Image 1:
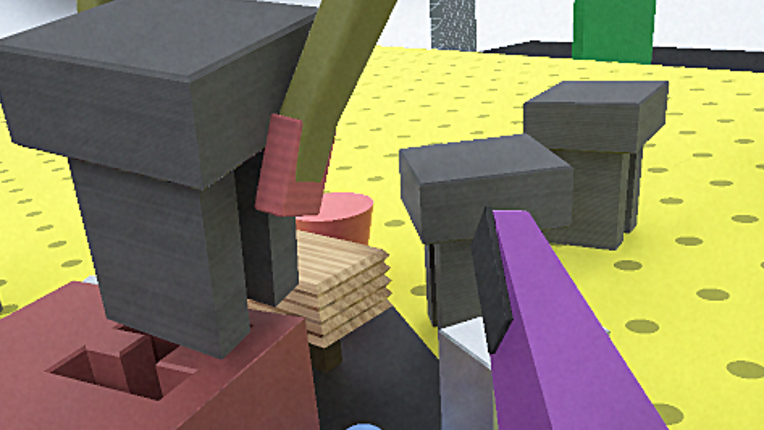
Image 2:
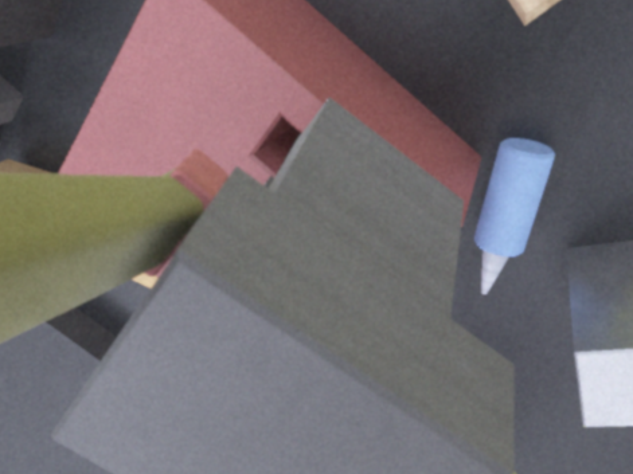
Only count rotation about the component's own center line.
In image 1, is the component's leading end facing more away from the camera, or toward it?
Away

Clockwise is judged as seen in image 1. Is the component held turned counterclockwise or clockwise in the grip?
Counterclockwise

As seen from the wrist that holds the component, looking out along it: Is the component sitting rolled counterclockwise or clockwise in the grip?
Counterclockwise
